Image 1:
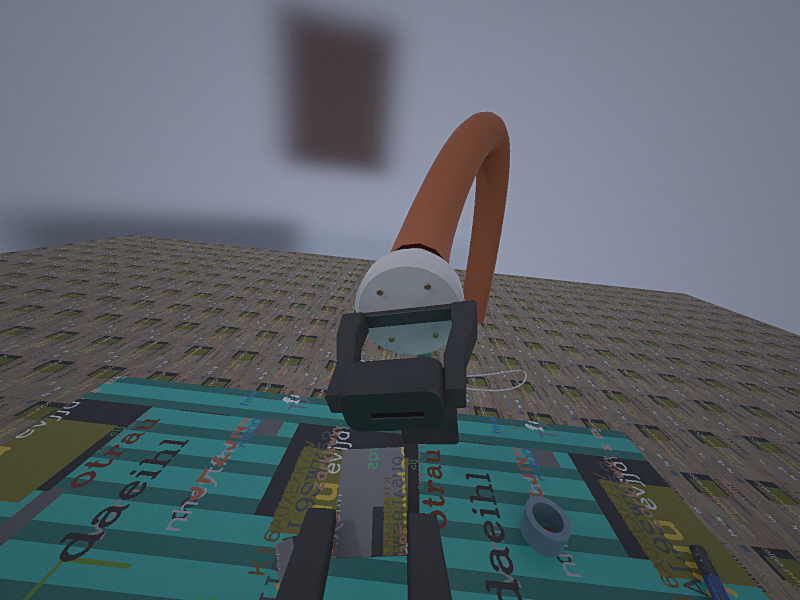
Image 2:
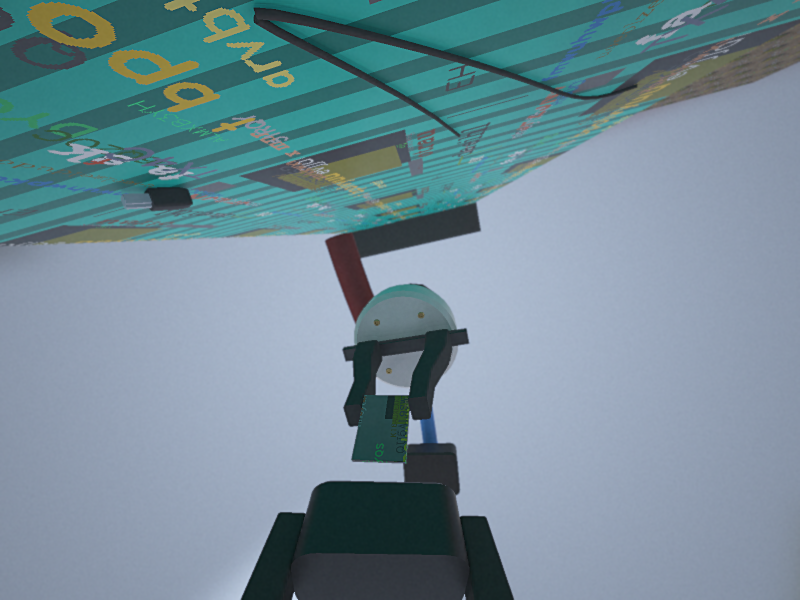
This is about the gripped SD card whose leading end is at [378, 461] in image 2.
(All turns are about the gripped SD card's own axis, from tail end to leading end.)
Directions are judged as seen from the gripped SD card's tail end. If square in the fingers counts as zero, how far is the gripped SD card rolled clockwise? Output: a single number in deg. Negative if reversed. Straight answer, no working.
-6.5

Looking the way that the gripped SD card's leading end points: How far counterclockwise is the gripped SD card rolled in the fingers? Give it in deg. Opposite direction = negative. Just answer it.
+6.5

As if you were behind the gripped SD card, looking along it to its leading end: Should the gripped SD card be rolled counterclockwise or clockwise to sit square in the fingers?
Clockwise
